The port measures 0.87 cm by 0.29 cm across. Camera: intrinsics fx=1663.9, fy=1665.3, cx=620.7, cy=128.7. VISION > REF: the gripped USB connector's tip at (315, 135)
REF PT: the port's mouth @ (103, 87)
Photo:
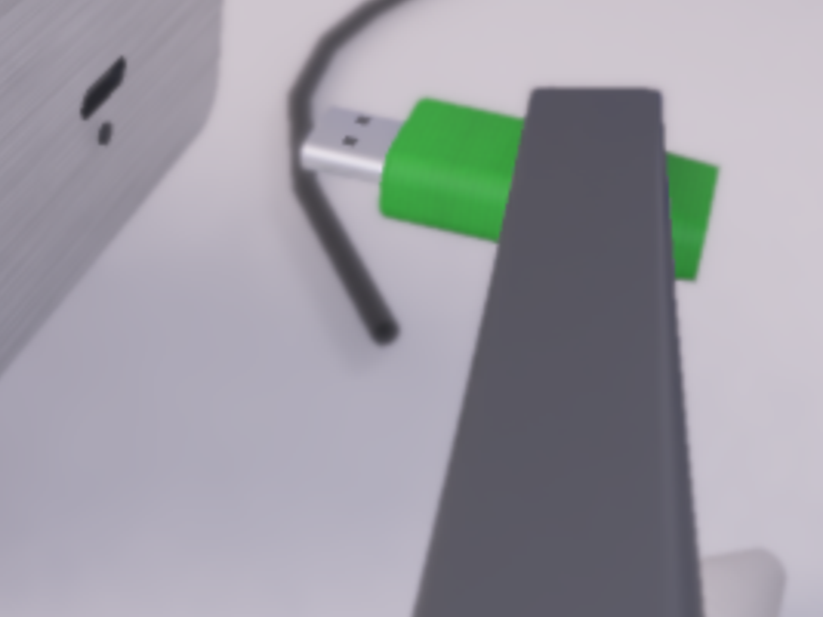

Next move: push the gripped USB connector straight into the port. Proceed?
Yes. It's lined up and straight, so slide it straight in.
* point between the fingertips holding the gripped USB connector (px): (596, 161)
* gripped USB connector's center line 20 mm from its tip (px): (557, 189)
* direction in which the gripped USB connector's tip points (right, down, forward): [-0.98, -0.22, 0.05]
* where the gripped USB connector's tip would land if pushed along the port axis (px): (103, 87)
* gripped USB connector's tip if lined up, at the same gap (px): (315, 135)
